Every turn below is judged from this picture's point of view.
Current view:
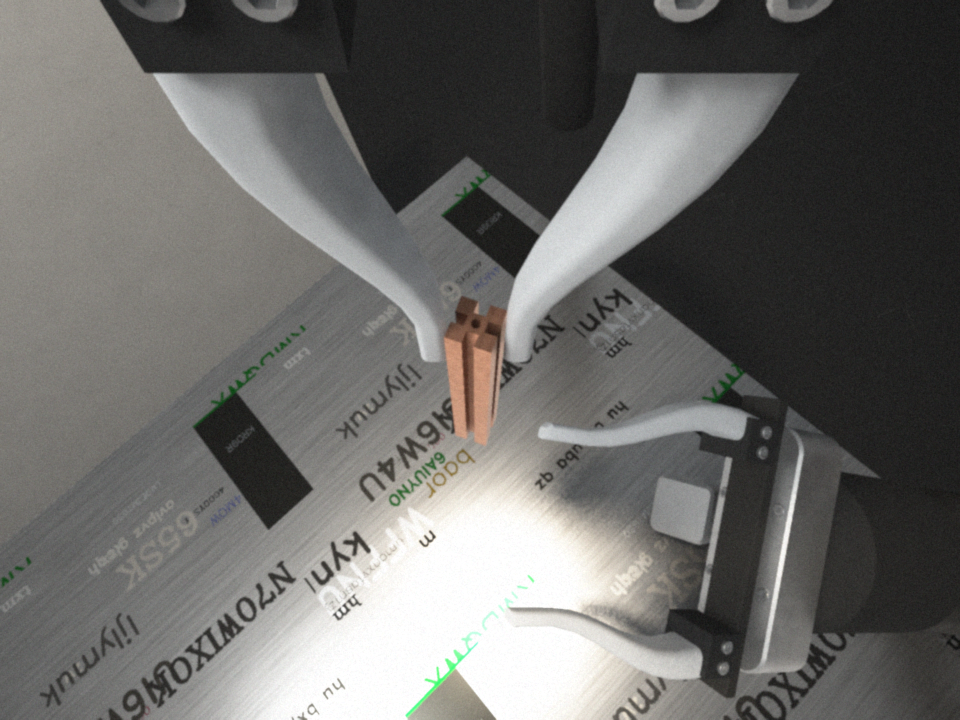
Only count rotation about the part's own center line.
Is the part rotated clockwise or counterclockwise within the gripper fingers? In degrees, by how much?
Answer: 20 degrees clockwise
